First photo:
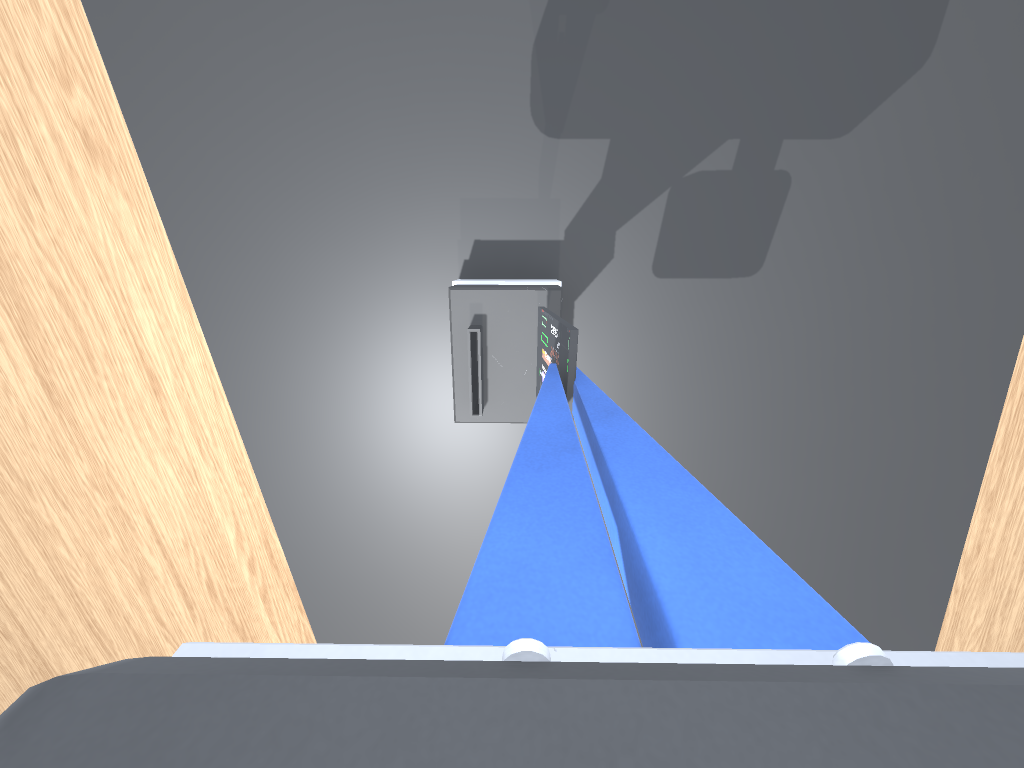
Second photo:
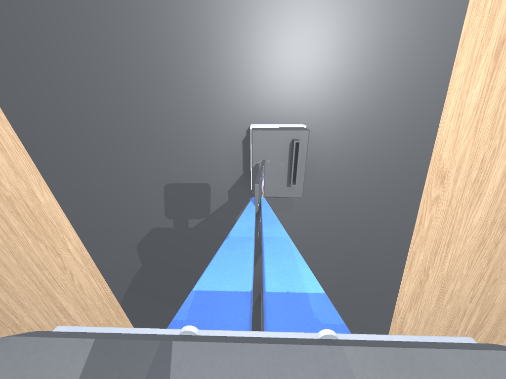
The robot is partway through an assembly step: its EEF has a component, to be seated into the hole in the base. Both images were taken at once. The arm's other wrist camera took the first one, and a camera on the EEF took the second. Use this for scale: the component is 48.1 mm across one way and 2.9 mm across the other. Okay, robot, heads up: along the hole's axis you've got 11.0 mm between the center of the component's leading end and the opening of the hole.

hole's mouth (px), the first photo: (474, 374)
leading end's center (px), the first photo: (539, 352)
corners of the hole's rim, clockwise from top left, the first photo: (470, 332), (477, 332), (478, 414), (472, 414)
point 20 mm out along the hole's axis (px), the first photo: (470, 385)
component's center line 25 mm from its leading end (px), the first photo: (548, 364)
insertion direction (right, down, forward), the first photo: [0.01, -0.30, 0.95]
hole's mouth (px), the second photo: (295, 164)
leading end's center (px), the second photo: (263, 181)
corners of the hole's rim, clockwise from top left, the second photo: (295, 142), (299, 142), (295, 185), (292, 185)
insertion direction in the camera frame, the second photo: [0.03, -0.40, 0.92]
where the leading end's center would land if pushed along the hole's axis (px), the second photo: (263, 177)
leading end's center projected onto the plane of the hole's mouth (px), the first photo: (538, 348)
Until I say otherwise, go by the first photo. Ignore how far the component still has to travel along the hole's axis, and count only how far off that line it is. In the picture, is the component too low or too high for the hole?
It's too high in the picture.
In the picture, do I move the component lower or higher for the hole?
Move it lower in the picture.
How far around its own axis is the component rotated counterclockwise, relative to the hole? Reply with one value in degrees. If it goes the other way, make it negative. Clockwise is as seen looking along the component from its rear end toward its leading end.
0.0
